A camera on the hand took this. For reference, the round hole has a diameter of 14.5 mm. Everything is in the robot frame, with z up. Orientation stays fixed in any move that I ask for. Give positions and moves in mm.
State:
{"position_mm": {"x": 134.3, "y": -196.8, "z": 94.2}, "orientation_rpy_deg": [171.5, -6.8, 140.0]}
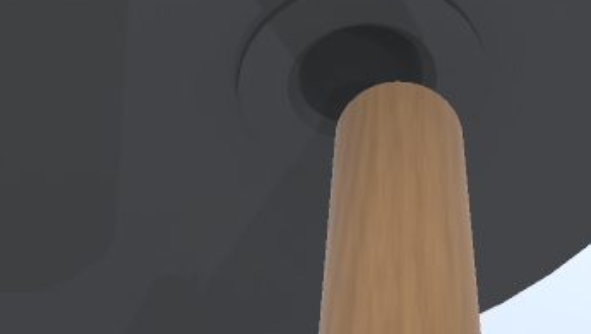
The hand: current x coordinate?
134.3
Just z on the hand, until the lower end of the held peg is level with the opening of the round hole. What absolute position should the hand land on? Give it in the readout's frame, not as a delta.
{"x": 134.3, "y": -196.8, "z": 86.7}
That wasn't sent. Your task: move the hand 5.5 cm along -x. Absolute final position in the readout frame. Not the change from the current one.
{"x": 79.3, "y": -196.8, "z": 94.2}
